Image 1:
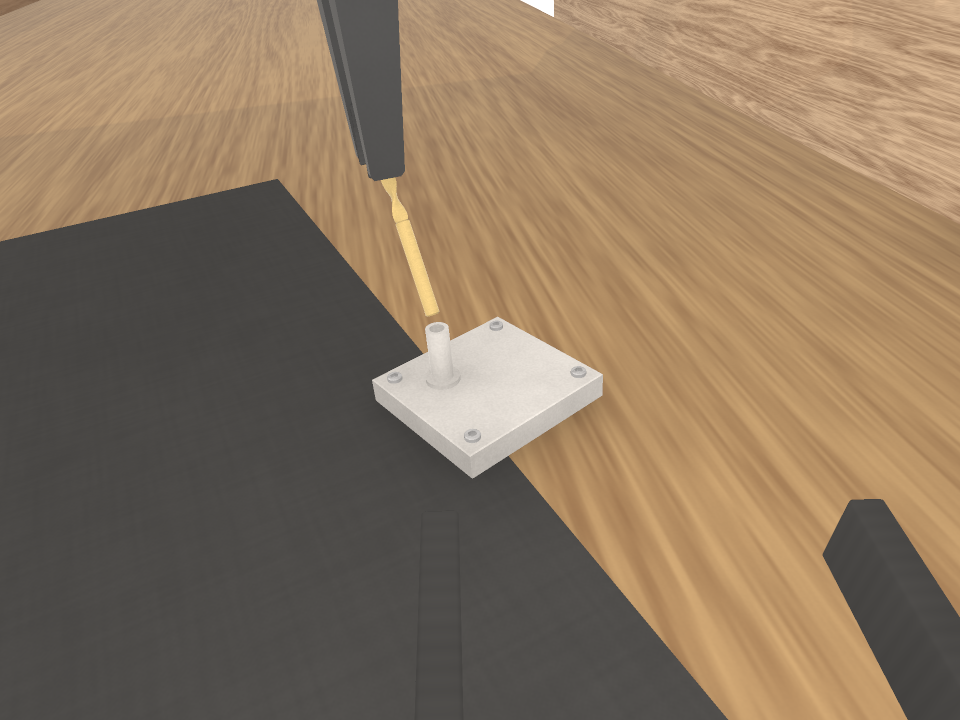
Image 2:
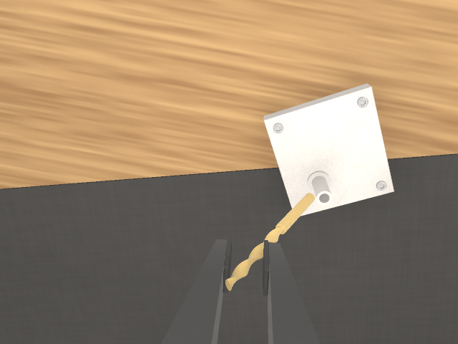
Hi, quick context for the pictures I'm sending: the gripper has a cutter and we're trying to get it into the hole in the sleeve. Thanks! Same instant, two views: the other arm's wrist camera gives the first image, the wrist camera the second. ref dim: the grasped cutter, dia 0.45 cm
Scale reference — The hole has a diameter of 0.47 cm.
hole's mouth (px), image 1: (436, 328)
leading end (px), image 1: (433, 314)
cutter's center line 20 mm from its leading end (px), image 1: (412, 253)
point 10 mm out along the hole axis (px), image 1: (433, 300)
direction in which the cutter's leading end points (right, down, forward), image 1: [0.31, 0.94, 0.13]
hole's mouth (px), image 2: (324, 198)
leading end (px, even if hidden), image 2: (310, 196)
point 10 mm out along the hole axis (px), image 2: (327, 208)
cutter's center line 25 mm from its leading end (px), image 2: (286, 223)
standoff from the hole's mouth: 1.0 mm
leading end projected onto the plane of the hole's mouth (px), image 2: (310, 195)
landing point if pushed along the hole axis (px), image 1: (433, 317)
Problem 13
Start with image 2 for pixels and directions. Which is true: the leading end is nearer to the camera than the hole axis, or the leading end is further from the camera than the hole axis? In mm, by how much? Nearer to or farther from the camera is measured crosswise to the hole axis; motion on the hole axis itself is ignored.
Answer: 3.0 mm nearer
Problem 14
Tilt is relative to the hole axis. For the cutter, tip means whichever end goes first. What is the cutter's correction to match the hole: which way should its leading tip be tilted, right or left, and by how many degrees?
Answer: Left, 29 degrees
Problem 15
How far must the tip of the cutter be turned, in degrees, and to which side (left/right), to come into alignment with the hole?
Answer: 29 degrees, left
